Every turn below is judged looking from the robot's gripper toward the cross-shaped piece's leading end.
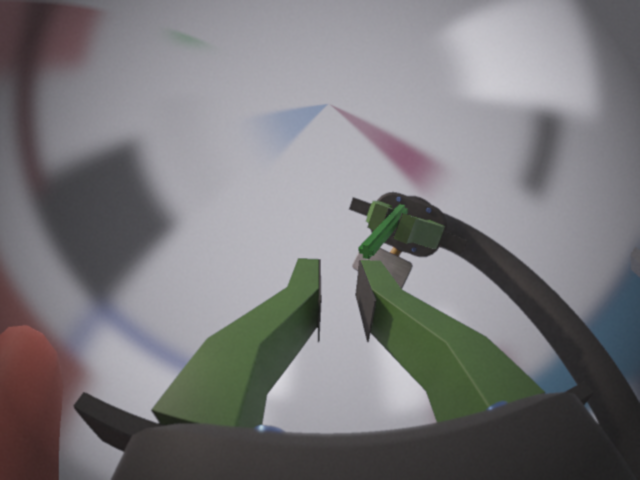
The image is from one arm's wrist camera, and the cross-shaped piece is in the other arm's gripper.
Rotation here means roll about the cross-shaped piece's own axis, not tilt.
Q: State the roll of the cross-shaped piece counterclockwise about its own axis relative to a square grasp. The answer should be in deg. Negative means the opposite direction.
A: -14

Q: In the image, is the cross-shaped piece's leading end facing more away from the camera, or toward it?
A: toward
